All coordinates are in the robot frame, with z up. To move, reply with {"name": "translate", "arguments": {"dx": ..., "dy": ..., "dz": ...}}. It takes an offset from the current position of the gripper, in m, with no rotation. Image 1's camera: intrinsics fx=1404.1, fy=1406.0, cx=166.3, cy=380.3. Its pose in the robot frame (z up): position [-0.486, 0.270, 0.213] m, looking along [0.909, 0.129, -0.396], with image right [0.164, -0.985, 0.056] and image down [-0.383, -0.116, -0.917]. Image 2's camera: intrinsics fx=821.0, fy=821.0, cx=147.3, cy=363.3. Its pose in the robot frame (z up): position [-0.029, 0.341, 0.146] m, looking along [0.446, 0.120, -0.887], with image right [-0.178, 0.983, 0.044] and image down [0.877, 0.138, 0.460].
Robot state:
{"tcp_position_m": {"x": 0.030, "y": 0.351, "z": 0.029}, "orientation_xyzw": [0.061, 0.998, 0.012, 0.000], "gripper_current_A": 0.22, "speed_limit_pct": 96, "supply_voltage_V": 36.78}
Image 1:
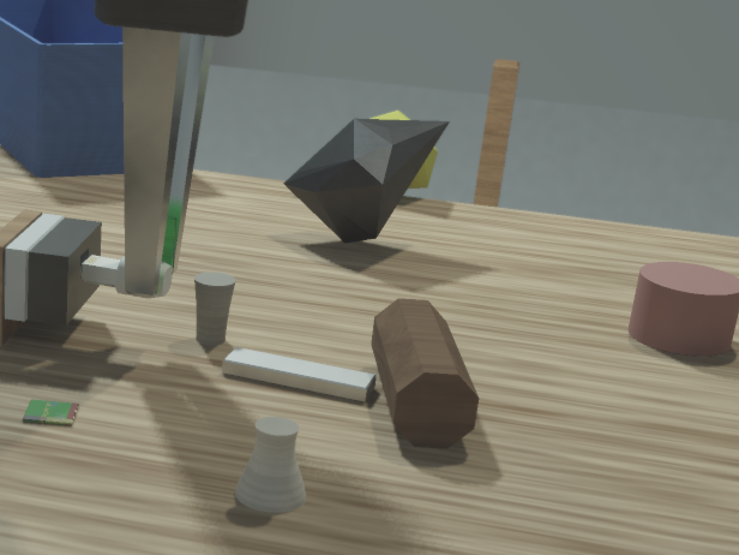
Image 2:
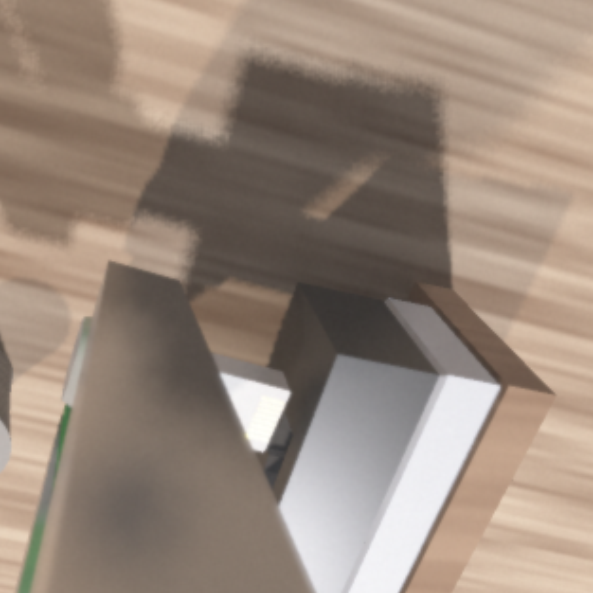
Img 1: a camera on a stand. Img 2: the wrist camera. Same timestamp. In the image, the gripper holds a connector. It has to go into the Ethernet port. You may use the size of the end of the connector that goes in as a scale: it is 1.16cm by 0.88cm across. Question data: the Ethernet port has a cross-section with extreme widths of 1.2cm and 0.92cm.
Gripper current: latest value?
0.22 A
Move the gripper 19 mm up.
{"name": "translate", "arguments": {"dx": 0.000, "dy": 0.000, "dz": 0.019}}
